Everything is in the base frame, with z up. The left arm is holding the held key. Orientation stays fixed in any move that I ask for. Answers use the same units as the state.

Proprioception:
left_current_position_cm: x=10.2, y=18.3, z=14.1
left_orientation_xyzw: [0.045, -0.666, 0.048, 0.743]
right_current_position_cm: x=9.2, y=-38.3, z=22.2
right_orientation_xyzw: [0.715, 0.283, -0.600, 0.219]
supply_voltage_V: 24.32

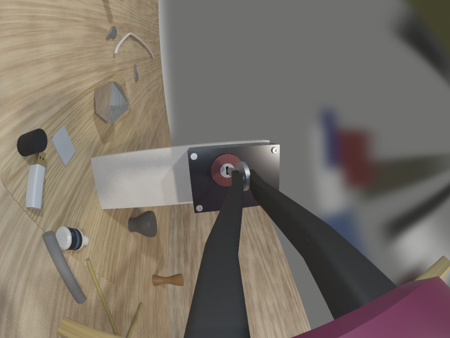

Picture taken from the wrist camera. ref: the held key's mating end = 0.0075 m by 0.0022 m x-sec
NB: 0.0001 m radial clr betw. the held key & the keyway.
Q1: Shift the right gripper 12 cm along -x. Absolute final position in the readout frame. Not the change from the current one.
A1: x=-2.8, y=-38.3, z=22.2
